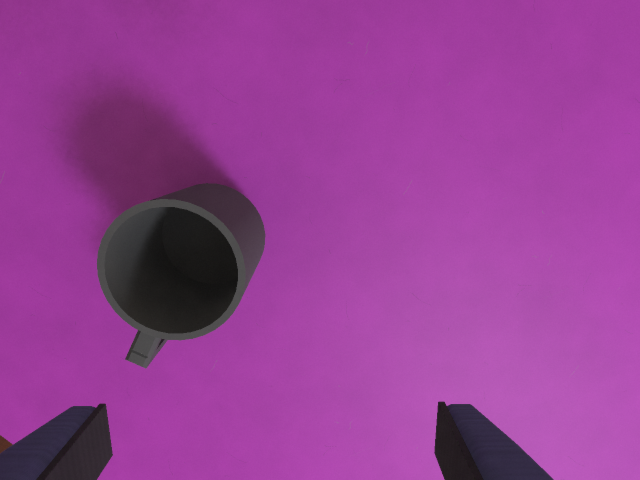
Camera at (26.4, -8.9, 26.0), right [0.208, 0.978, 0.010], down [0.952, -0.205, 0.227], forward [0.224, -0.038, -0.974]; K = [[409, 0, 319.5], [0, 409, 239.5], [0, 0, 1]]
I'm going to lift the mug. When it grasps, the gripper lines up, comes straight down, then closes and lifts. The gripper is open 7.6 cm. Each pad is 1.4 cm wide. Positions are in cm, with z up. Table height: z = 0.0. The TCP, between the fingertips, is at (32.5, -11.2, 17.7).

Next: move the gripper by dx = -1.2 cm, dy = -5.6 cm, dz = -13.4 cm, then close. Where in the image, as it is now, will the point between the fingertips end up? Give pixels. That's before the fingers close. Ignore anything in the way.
(194, 263)

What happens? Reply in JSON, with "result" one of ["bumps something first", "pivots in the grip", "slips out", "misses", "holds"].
{"result": "holds"}
